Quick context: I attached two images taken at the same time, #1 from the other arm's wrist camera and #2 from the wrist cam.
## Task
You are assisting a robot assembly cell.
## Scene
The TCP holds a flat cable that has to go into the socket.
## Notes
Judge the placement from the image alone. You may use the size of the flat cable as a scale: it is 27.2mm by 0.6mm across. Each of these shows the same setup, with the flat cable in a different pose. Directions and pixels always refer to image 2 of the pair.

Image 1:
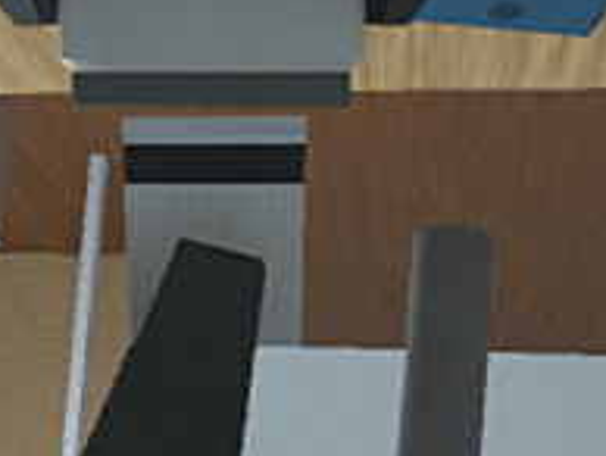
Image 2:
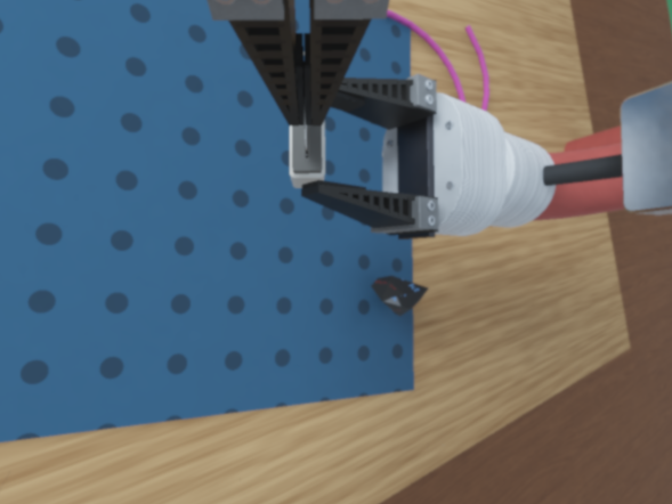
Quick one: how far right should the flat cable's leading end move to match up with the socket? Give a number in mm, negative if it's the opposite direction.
0.1
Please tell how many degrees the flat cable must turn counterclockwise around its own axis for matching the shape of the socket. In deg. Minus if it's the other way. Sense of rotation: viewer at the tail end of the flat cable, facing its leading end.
0
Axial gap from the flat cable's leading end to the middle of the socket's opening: 2.2 mm

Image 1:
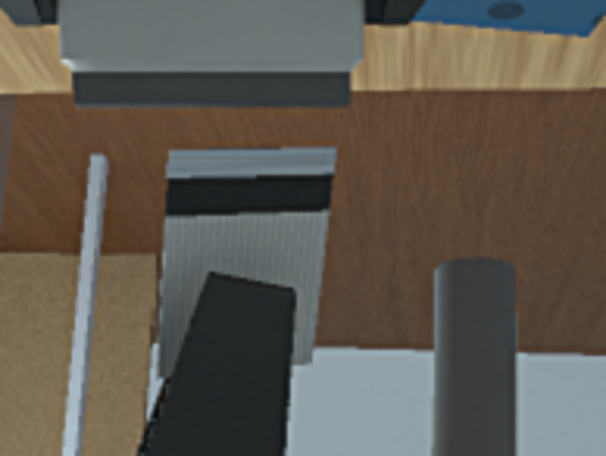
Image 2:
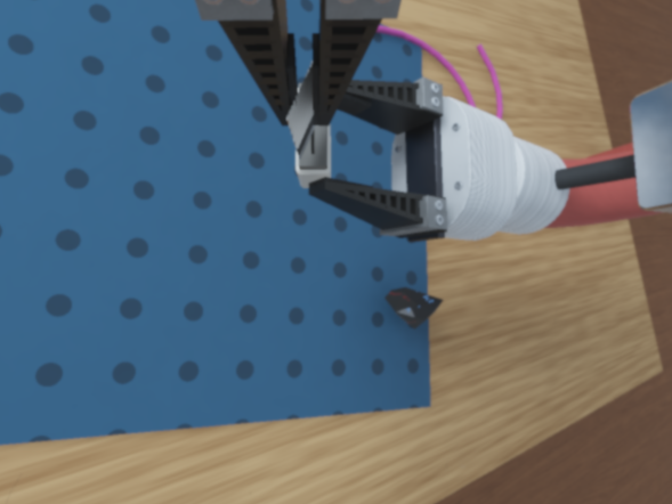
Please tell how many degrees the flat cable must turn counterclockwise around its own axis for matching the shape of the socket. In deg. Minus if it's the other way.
23
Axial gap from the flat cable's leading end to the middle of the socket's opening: 6.9 mm

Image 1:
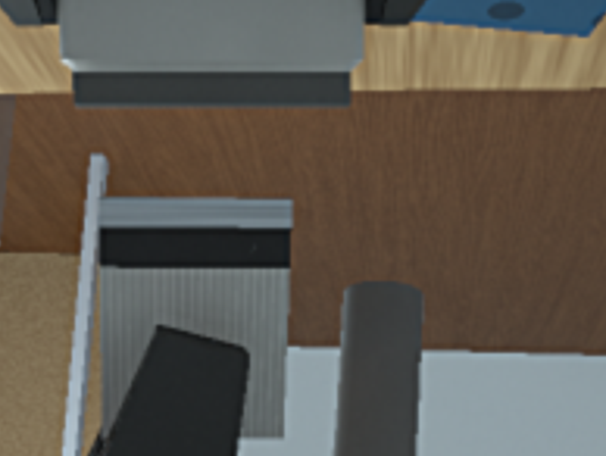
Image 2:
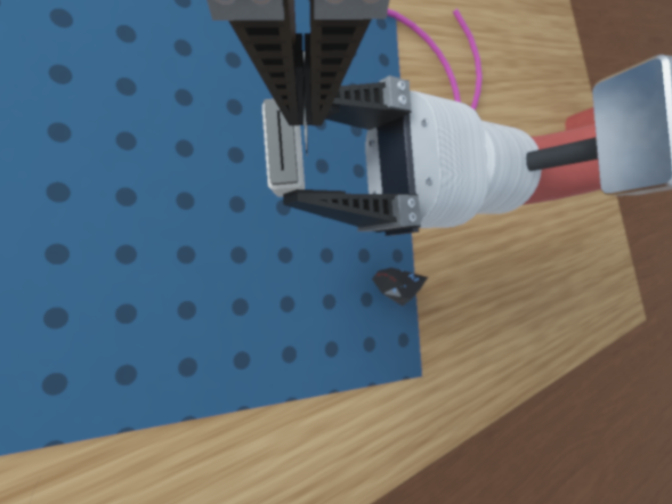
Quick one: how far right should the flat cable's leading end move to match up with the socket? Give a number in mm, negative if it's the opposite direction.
-13.2
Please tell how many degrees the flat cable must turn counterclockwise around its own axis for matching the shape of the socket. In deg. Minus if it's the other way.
4
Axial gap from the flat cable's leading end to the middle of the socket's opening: 11.6 mm

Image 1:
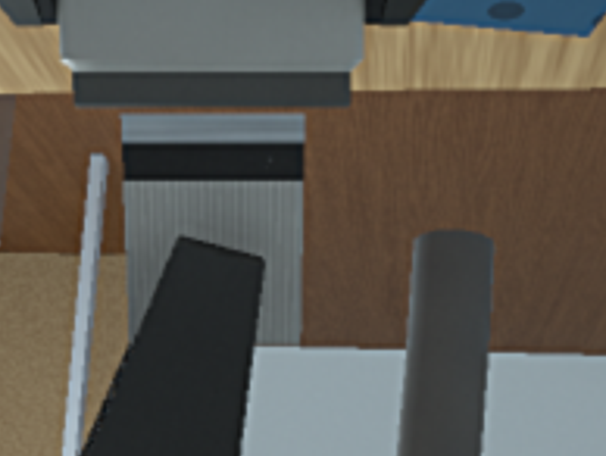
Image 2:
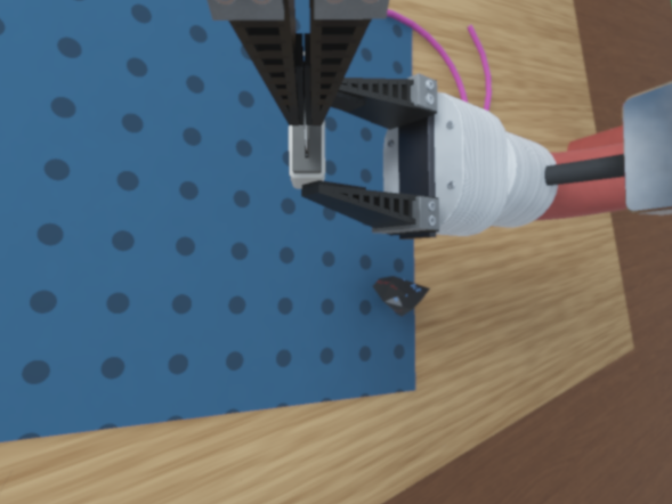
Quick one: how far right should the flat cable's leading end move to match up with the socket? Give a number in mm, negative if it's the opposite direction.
0.0
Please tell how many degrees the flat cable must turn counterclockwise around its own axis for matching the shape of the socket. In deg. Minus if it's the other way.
0
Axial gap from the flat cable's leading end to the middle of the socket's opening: 1.8 mm

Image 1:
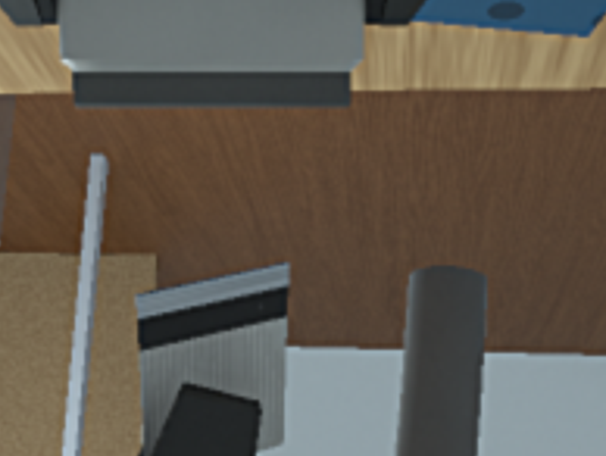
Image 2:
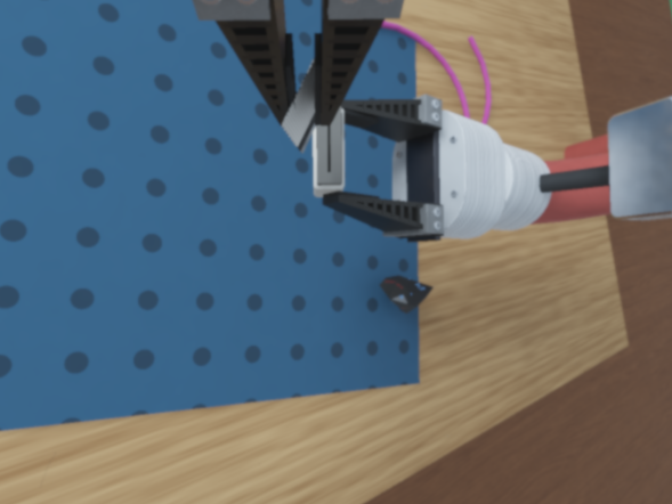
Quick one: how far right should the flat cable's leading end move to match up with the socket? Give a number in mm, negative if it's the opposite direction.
6.8
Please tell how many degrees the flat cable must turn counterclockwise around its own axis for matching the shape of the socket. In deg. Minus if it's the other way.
27
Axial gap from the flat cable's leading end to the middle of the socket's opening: 29.0 mm

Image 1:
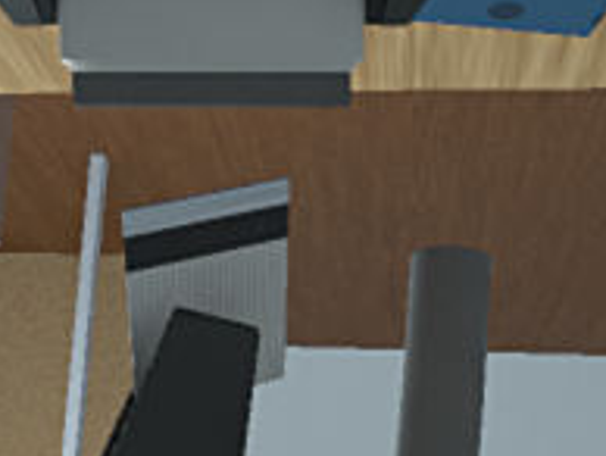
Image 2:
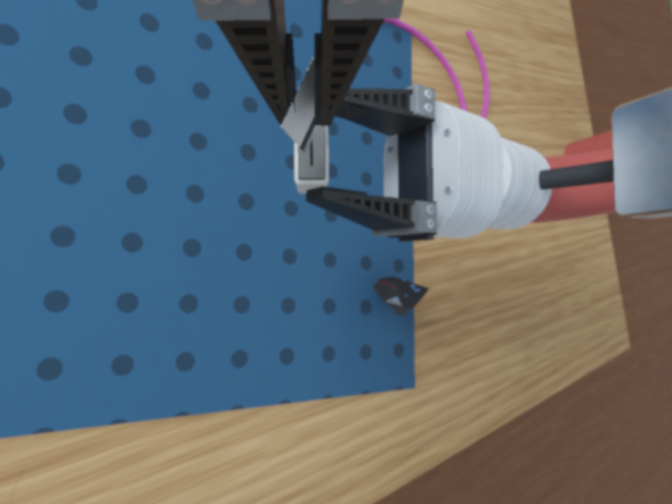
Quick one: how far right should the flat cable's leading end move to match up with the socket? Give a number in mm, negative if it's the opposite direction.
-3.1
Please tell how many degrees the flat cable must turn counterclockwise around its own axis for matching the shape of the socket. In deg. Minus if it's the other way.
26
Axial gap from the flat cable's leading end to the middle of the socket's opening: 13.1 mm
